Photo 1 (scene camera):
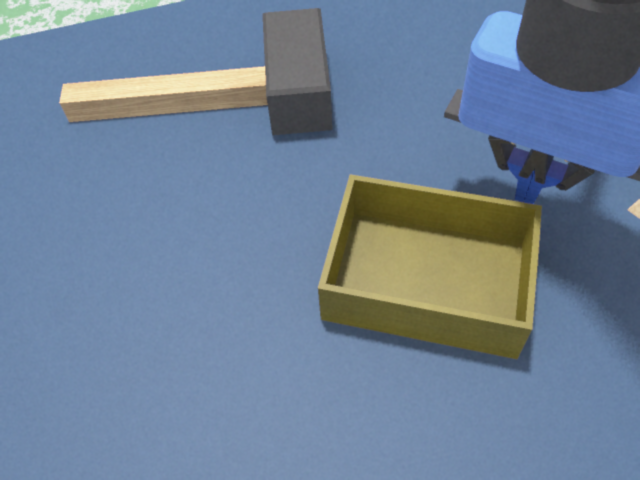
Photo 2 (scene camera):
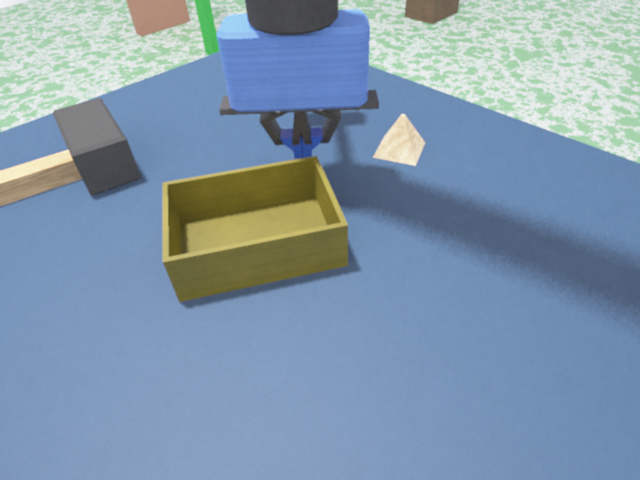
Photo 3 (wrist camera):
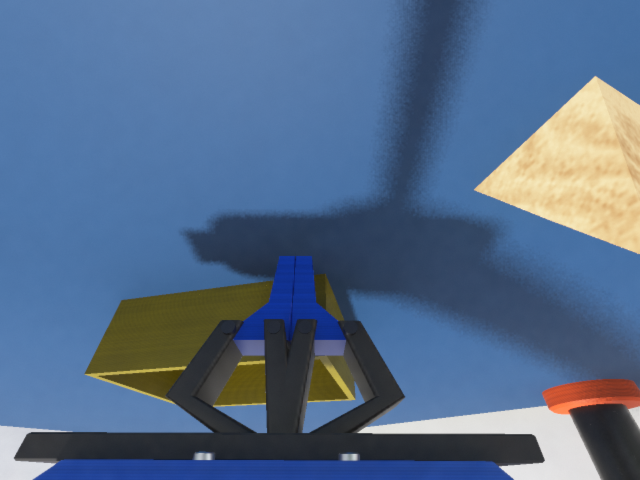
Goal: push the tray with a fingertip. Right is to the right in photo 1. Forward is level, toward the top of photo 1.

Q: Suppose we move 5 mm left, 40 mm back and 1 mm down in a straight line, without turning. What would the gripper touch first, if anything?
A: The tray
